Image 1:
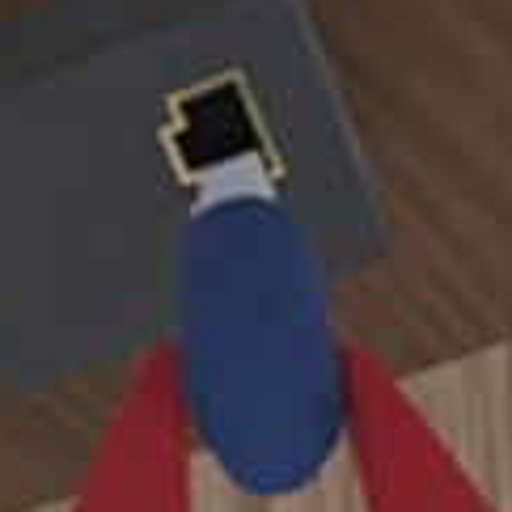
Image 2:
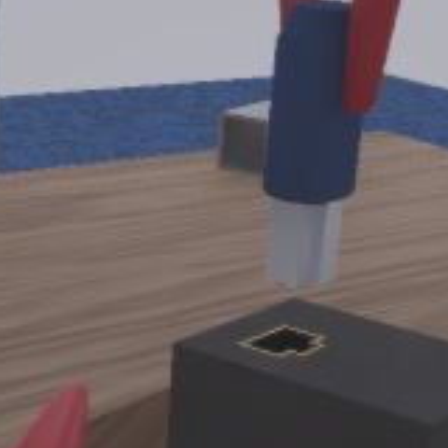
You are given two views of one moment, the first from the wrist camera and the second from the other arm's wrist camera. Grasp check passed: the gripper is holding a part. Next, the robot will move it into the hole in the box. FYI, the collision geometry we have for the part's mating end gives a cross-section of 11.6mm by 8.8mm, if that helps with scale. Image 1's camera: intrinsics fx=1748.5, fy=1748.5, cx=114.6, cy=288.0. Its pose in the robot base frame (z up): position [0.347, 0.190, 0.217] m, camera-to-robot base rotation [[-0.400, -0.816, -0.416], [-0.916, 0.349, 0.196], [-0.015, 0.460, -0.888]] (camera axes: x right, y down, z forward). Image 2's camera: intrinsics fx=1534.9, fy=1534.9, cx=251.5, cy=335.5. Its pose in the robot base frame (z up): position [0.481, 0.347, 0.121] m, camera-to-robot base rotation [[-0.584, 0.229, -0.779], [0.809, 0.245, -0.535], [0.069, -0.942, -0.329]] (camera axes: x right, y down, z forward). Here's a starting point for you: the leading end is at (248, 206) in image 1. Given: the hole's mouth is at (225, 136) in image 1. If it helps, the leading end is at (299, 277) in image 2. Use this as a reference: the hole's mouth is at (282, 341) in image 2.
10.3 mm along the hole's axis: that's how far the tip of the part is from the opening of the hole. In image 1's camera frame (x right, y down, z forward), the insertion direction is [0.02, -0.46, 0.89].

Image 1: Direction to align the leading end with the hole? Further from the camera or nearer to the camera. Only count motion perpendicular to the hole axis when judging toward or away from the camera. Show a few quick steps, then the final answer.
Image 1: leading end at (248, 206), hole at (225, 136)
Image 2: leading end at (299, 277), hole at (282, 341)
Let g be the gap along the axis, d the offset away from image 1's camera, and s the offset to the right in image 1
s ≈ 1.7 mm
In image 1 it looks 7.8 mm out along the axis: 0.38 g + 0.92 d - 0.01 s = 7.8
In image 2 it looks 11.1 mm out along the axis: 0.94 g + 0.22 d + 0.25 s = 11.1
Solving: g = 10.4 mm, d = 4.2 mm
=> Nearer

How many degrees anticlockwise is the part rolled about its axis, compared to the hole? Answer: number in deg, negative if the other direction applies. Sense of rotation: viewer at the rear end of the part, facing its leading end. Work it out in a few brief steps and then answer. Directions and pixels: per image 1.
Across its leading end, its midline runs from (211, 220) to (286, 192)
Matched to the hole, that would run from (211, 220) to (286, 192)
So it's rolled about 0°
=> 0

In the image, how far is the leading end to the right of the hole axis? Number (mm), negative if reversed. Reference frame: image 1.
1.7

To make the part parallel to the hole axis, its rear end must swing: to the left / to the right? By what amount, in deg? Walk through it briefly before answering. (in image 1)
Leading end at (248, 206)
30 mm back along its center line: (258, 343)
If it were straight, that would be at (265, 340)
The difference has a component of 8.2 px to the left
At about 10.75 px/mm, that's 8.2 / 10.75 = 0.8 mm
Its rear end leans asin(0.8 / 30) = 2° that way, so its leading end points to the right
=> 2° right
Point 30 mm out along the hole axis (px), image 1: (238, 254)
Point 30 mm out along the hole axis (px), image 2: (295, 168)
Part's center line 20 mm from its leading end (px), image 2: (311, 163)
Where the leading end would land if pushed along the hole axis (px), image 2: (294, 334)
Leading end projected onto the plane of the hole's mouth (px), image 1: (244, 168)
